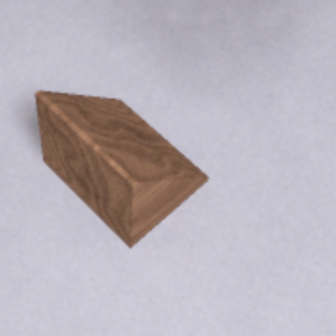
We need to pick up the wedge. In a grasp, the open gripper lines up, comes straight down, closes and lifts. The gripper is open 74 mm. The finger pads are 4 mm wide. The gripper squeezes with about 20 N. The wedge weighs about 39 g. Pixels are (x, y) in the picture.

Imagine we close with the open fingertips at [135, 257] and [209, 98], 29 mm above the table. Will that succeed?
No
